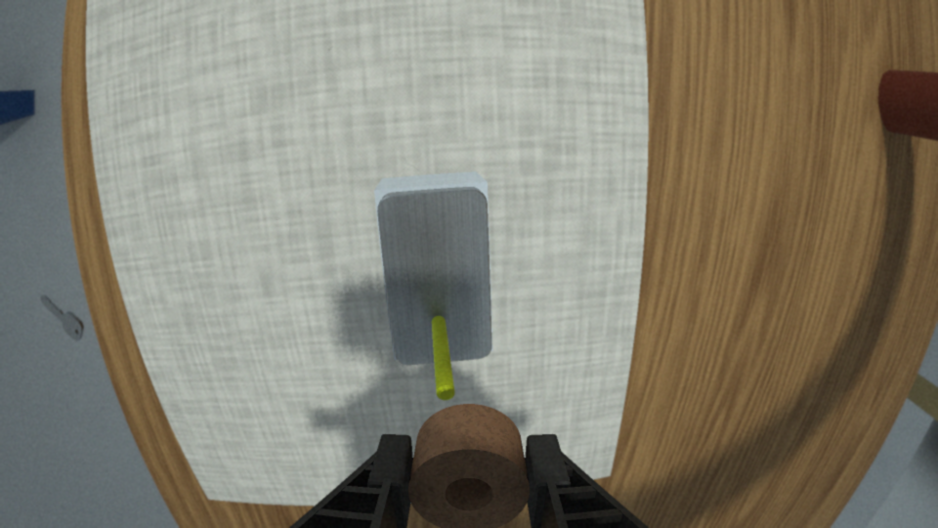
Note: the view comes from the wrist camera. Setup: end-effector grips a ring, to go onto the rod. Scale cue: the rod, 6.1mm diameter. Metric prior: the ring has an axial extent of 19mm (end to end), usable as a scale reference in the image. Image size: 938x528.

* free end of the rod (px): (445, 395)
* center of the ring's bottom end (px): (468, 446)
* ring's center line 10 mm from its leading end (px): (468, 469)
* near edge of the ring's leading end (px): (464, 403)
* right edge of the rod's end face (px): (451, 394)
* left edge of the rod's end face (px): (440, 395)
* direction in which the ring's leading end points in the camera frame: [0.00, -0.24, 0.97]
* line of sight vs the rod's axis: 36 degrees
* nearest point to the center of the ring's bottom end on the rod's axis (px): (451, 447)

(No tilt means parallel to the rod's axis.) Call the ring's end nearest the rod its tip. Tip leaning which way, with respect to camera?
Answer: Away from the camera.

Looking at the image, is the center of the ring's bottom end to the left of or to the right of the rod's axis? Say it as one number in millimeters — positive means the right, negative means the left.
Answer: 4.8

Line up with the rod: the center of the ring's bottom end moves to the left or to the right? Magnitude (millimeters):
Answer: 4.8 mm left

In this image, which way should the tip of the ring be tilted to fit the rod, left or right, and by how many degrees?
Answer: Left, 6 degrees

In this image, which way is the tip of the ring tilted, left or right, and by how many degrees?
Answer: Right, 6 degrees
